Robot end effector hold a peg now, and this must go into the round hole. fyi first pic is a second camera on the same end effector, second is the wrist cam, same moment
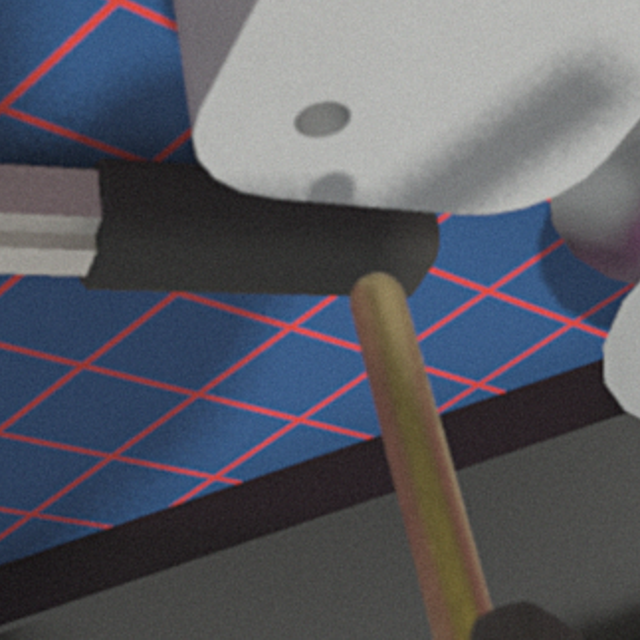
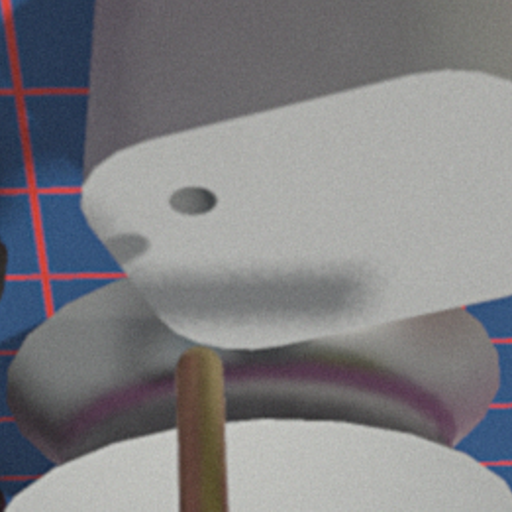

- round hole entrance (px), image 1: [322, 119]
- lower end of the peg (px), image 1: [371, 278]
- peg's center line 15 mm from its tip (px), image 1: [416, 450]
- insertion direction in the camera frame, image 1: [-0.23, -0.75, 0.62]
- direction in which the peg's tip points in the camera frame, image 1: [-0.27, -0.74, 0.62]
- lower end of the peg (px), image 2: [198, 349]
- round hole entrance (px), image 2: [193, 201]
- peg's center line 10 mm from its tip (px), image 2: [201, 450]
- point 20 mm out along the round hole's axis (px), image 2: [192, 381]
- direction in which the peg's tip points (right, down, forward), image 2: [-0.08, -0.70, 0.71]
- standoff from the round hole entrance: 16 mm
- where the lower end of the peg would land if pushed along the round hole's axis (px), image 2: [198, 207]
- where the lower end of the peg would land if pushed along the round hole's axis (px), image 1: [336, 120]
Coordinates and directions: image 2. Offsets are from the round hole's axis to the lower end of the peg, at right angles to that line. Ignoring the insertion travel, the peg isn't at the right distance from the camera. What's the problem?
It's too far from the camera.
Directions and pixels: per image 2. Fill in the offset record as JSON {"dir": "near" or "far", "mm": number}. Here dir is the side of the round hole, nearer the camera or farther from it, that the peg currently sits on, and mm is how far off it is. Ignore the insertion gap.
{"dir": "far", "mm": 1}
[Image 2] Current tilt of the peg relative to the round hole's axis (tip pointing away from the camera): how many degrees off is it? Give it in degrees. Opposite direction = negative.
-1
